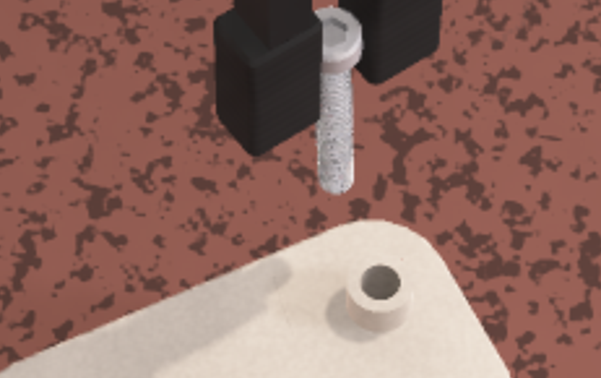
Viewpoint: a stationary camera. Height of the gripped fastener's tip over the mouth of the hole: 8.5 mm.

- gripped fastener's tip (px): (336,179)
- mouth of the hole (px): (380,282)
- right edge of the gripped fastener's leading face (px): (353,179)
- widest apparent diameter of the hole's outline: 40 px
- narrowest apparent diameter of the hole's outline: 35 px
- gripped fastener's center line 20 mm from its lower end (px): (332,85)
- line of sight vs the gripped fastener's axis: 28°
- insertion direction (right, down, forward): [-0.03, 0.40, 0.92]
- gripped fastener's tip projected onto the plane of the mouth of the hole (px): (335,220)
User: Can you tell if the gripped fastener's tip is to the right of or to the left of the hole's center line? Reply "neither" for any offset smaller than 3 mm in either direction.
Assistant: left
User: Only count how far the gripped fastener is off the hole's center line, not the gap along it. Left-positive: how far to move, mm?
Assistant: -5 mm
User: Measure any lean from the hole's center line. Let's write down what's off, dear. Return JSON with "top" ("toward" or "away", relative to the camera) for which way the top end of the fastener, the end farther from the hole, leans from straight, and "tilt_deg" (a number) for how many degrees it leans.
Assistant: {"top": "toward", "tilt_deg": 4}
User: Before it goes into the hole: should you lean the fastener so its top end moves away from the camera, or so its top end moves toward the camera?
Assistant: away
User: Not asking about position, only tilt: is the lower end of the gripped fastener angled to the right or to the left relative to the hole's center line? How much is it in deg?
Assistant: 1° right
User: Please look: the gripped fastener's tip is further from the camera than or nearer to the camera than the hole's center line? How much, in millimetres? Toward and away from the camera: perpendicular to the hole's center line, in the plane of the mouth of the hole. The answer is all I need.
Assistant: 8 mm further
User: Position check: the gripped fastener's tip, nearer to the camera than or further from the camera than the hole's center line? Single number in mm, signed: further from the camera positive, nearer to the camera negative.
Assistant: 8
